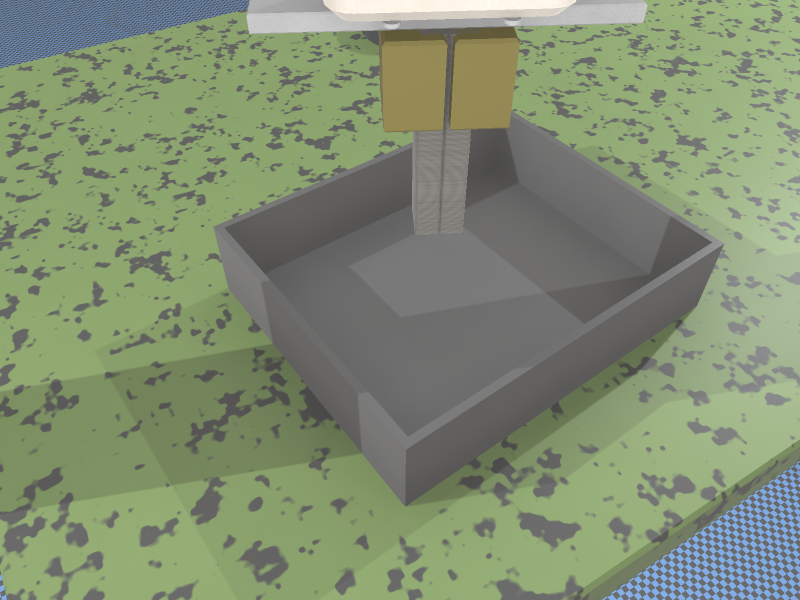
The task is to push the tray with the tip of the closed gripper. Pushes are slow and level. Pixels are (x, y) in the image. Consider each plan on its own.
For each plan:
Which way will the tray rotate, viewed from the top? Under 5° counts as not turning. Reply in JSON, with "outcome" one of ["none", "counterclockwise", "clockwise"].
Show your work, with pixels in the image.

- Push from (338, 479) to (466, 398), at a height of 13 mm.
Center of mass: (461, 279)
Looking along the push, its line passes 59 mm right of the center of mass.
Pushing on the right turns it counterclockwise.
Answer: {"outcome": "counterclockwise"}

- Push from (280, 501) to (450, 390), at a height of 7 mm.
Center of mass: (461, 279)
Looking along the push, its line passes 47 mm right of the center of mass.
Pushing on the right turns it counterclockwise.
Answer: {"outcome": "counterclockwise"}

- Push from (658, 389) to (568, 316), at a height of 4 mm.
Center of mass: (461, 279)
Looking along the push, its line passes 33 mm right of the center of mass.
Pushing on the right turns it counterclockwise.
Answer: {"outcome": "counterclockwise"}

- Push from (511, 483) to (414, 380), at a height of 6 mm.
Center of mass: (461, 279)
Looking along the push, its line passes 56 mm left of the center of mass.
Pushing on the left turns it clockwise.
Answer: {"outcome": "clockwise"}

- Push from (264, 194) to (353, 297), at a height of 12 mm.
Center of mass: (461, 279)
Looking along the push, its line passes 53 mm right of the center of mass.
Pushing on the right turns it counterclockwise.
Answer: {"outcome": "counterclockwise"}

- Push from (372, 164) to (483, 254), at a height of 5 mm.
Center of mass: (461, 279)
Looking along the push, its line passes 29 mm left of the center of mass.
Pushing on the left turns it clockwise.
Answer: {"outcome": "clockwise"}
